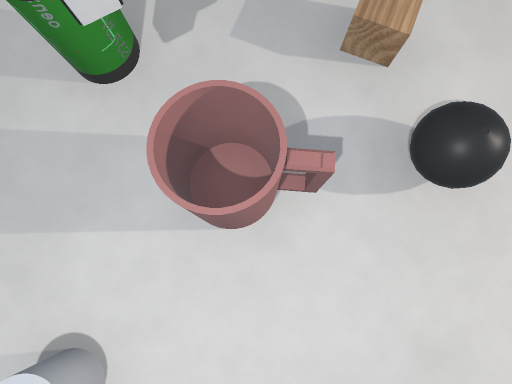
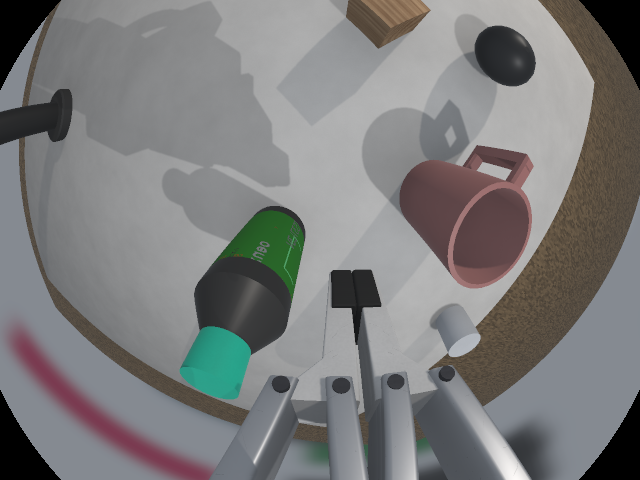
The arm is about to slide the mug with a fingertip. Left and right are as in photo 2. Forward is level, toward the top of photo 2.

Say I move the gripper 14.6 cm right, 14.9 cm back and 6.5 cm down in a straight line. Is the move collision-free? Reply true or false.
false
